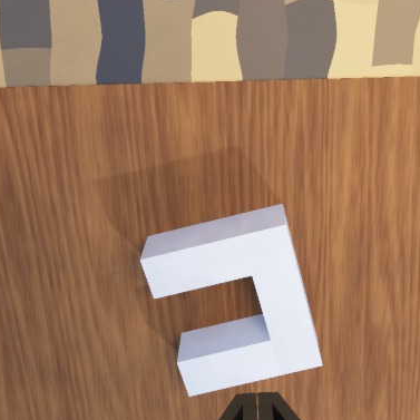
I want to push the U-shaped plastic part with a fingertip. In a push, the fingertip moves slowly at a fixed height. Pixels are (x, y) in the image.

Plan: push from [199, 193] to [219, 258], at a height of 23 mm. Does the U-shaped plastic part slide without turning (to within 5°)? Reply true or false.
true
